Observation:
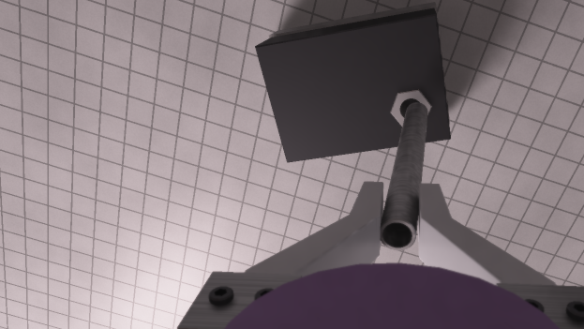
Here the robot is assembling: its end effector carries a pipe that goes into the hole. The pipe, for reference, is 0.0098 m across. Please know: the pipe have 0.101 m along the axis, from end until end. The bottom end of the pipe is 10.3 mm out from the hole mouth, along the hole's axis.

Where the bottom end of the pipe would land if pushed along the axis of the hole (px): (416, 106)
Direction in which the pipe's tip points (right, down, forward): [0.12, -0.47, 0.87]
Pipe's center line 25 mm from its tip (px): (413, 132)
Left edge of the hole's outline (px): (399, 109)
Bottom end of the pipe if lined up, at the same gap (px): (410, 115)
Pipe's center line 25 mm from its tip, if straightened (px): (417, 131)
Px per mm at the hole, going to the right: 2.2
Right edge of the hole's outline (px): (422, 109)
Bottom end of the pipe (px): (416, 113)
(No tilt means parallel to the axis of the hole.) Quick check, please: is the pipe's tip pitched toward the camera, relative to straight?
Yes
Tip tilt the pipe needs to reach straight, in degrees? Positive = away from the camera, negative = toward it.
+2°
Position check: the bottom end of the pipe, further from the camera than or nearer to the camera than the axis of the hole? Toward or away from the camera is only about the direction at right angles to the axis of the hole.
Nearer
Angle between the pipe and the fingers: 4 deg
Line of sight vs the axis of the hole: 16 deg
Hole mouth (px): (411, 109)
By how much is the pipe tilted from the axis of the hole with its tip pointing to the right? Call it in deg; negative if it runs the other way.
3
